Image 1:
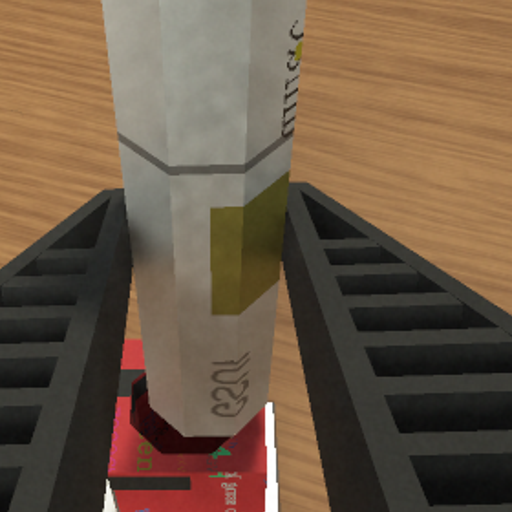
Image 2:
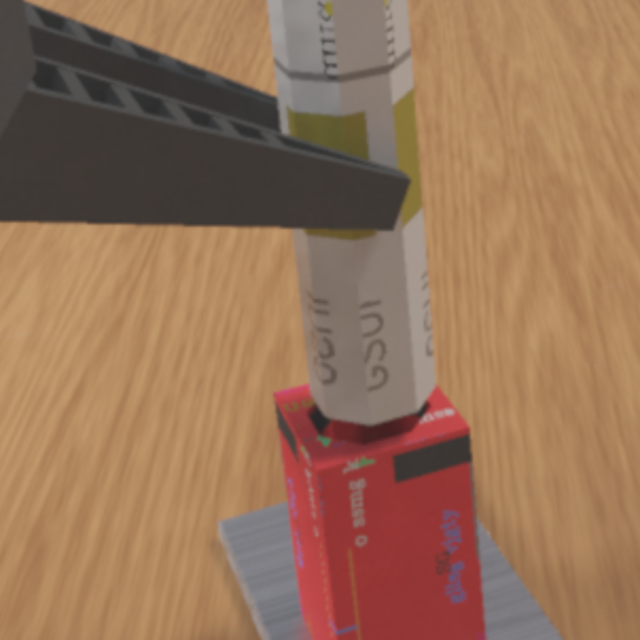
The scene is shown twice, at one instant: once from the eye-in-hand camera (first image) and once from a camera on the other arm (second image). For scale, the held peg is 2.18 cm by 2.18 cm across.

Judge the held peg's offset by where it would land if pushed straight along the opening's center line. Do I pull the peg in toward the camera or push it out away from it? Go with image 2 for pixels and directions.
Push it out away from the camera, 3.8 mm.
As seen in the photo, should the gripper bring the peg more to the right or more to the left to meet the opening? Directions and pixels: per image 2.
It should bring it more to the left.
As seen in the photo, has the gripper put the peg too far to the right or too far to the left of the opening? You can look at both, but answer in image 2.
It has put it too far to the right.
